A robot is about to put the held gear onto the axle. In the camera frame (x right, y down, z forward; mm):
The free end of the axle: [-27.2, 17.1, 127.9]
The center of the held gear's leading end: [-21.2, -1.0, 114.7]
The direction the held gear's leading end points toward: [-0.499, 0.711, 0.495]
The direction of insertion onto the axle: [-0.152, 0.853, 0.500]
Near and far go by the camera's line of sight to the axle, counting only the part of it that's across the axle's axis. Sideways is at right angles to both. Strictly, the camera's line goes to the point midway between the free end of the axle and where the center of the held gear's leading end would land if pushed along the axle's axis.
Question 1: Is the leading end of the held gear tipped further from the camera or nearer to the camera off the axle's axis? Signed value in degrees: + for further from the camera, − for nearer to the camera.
7.1
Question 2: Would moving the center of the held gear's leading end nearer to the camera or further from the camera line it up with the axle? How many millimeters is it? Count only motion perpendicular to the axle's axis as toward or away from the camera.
2.6 mm further
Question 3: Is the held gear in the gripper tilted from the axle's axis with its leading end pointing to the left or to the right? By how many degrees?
20.4° left
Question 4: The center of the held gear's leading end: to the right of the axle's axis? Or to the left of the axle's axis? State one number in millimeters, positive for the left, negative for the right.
-2.2
